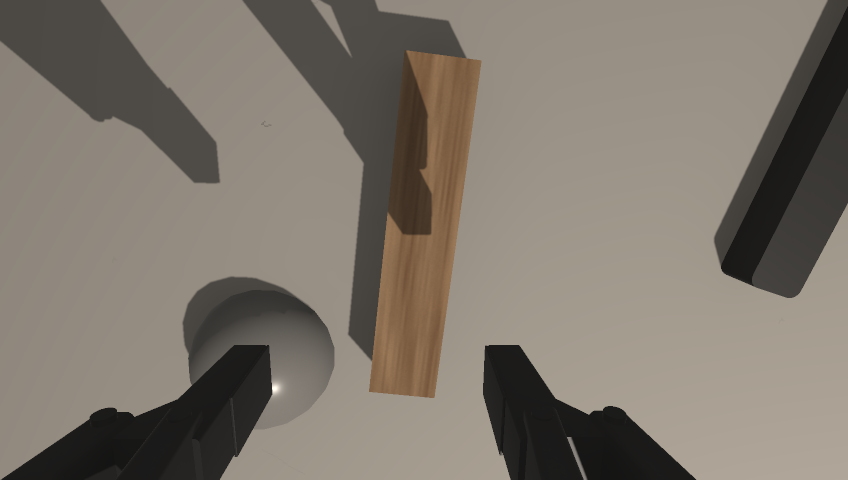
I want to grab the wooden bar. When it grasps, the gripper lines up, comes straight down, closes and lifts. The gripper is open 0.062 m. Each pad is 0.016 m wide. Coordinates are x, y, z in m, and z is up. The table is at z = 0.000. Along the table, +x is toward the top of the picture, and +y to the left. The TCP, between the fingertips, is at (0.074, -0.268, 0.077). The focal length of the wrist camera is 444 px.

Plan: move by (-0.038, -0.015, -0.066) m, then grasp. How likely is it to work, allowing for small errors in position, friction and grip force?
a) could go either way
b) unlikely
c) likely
c

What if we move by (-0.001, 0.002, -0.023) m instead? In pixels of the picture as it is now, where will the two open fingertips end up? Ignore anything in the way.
(287, 339) and (468, 339)

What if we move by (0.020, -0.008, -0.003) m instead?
(296, 301) and (511, 301)

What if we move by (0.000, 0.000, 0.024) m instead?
(239, 420) and (499, 419)

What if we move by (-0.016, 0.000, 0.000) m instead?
(274, 418) and (482, 417)

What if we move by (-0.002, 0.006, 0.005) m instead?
(244, 384) and (464, 383)

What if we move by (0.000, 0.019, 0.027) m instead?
(152, 430) and (421, 428)

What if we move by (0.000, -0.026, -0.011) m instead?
(364, 351) and (558, 351)

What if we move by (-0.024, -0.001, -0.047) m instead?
(314, 366) and (467, 365)
